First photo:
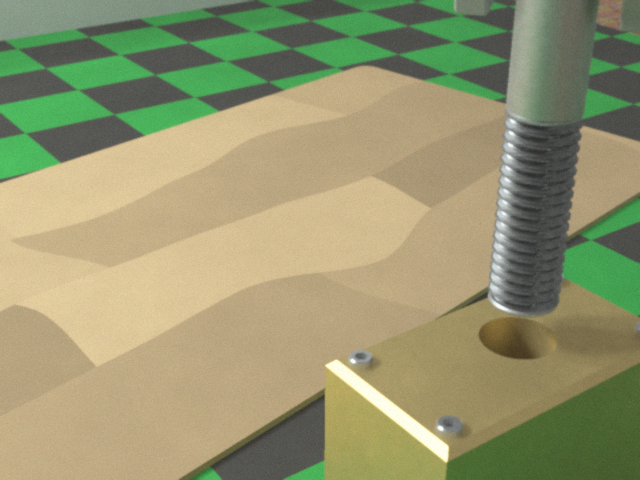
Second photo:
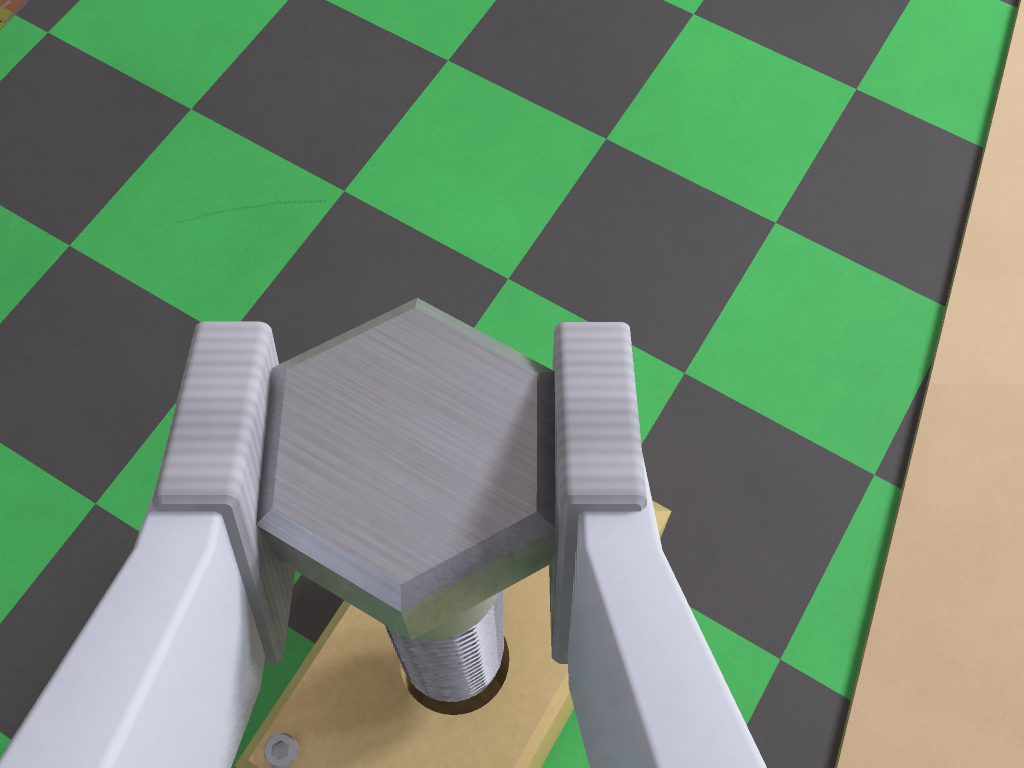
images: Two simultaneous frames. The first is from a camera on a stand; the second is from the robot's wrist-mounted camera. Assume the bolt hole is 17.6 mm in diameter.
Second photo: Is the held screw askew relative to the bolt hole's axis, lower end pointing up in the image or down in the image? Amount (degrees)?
0°
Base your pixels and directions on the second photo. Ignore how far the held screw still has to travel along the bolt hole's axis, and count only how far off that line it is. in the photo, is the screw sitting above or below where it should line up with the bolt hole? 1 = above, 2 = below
2
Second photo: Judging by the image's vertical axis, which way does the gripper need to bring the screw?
Up
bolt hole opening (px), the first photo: [517, 337]
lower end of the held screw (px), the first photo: [522, 300]
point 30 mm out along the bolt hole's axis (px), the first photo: [531, 218]
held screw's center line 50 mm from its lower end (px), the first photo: [547, 84]
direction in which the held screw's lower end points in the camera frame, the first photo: [-0.01, 0.89, 0.46]
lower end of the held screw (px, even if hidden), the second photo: [451, 650]
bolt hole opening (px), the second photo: [454, 658]
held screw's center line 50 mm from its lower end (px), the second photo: [433, 561]
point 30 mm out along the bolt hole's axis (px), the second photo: [445, 615]
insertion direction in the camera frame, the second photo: [-0.01, 0.41, 0.91]
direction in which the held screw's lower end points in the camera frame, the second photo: [-0.01, 0.41, 0.91]
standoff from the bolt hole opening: 9.5 mm
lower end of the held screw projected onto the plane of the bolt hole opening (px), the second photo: [454, 663]
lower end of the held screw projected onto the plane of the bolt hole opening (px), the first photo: [518, 336]
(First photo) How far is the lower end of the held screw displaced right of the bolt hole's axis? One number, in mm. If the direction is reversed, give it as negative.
0.2
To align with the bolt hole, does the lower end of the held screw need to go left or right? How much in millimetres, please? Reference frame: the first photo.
left, 0.2 mm
